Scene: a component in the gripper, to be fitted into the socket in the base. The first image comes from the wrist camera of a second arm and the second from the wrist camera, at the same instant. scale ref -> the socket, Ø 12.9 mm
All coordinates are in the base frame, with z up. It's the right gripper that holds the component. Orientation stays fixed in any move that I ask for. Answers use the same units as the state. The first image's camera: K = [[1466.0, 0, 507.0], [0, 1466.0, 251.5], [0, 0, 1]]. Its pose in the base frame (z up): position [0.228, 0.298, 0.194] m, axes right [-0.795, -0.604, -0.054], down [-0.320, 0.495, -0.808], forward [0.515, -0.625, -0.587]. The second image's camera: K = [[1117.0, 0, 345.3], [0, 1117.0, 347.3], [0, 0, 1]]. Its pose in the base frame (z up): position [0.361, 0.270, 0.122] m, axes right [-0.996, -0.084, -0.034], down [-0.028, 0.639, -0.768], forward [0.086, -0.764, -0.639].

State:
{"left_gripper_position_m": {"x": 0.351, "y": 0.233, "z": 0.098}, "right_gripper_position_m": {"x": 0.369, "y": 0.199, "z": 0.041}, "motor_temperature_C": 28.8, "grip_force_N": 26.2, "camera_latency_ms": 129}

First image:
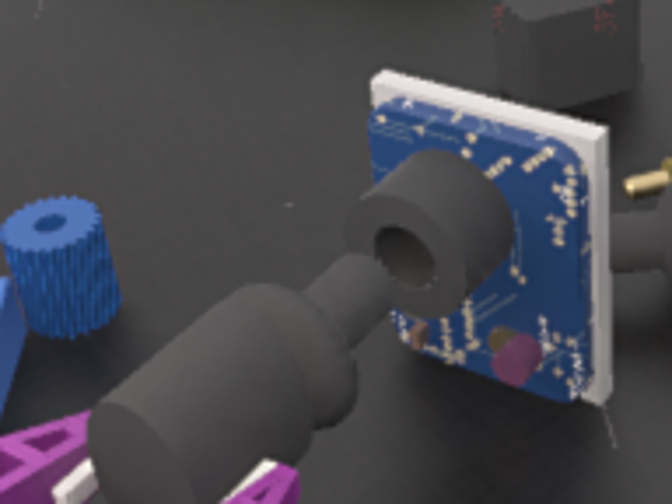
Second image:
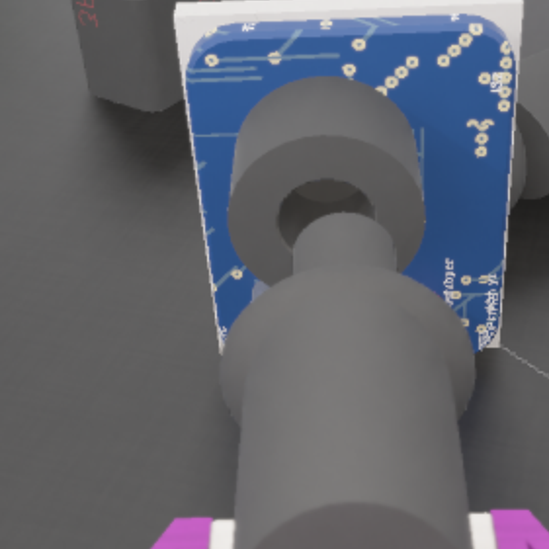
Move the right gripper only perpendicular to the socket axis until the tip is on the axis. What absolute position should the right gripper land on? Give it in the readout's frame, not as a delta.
{"x": 0.371, "y": 0.199, "z": 0.037}
